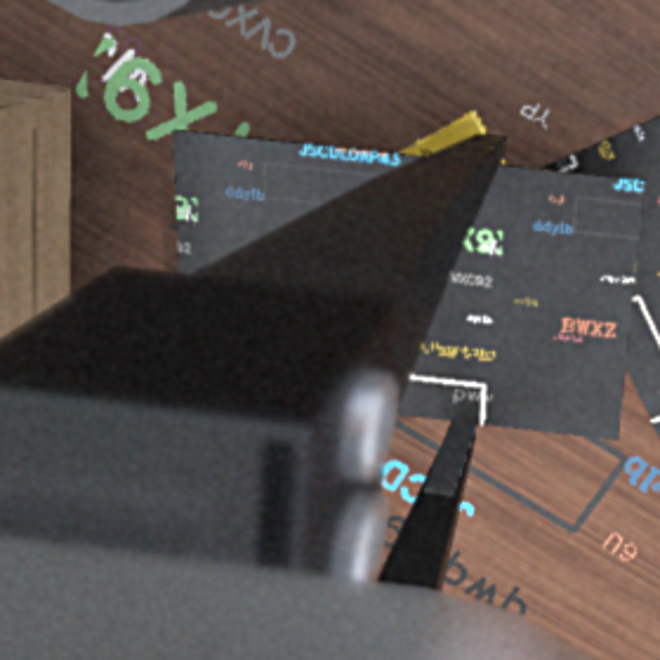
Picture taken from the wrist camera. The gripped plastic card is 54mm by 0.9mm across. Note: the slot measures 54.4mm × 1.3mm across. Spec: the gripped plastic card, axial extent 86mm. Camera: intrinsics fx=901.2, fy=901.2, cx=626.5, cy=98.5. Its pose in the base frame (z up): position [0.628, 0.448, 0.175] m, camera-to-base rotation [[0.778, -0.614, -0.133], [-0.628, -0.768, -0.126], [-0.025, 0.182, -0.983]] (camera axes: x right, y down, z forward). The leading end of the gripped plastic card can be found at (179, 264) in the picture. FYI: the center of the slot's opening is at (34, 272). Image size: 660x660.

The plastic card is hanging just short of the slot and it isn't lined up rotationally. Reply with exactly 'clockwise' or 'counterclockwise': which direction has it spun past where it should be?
counterclockwise
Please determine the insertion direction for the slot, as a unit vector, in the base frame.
[-0.70, 0.72, 0.00]
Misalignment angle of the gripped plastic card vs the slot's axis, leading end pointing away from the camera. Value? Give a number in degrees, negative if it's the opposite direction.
2
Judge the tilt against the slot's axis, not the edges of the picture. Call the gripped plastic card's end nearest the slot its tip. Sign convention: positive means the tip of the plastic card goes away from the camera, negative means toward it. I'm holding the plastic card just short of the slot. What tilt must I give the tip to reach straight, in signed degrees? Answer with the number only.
-2
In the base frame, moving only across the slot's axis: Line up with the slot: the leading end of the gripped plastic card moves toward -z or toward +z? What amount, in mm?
6.1 mm +z
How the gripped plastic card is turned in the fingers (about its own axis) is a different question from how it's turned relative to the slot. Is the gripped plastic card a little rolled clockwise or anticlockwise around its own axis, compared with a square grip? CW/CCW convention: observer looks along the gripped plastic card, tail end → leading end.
Anticlockwise
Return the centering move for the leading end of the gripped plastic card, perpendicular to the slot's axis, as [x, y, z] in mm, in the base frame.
[-1.6, -1.5, 6.1]
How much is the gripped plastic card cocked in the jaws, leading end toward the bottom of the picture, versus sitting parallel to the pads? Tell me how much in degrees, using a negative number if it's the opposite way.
1
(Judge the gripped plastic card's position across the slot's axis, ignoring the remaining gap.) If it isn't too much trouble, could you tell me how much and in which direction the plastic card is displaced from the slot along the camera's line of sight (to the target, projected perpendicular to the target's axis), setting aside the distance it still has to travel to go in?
4.6 mm away from the camera
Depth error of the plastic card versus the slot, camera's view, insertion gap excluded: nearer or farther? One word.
farther
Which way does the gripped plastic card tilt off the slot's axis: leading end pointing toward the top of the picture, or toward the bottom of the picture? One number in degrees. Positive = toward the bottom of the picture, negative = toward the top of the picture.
1
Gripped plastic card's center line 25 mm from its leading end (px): (309, 279)
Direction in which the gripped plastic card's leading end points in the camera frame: [-0.99, -0.10, 0.03]
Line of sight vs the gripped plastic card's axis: 64°
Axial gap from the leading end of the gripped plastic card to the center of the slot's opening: 23.6 mm
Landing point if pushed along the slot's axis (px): (56, 249)
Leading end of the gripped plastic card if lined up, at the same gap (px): (162, 288)
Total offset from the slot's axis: 6.5 mm
